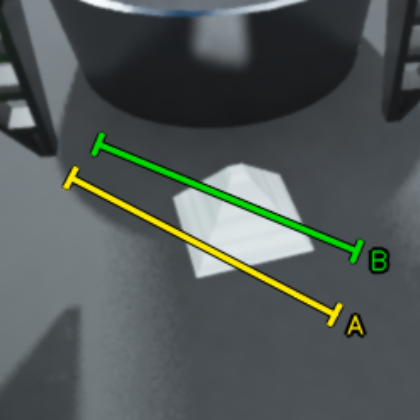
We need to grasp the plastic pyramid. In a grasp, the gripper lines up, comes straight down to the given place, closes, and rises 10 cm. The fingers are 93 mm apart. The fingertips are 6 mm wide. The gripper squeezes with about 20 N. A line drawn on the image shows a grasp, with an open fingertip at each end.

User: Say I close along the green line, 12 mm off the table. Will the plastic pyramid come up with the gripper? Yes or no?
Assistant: No
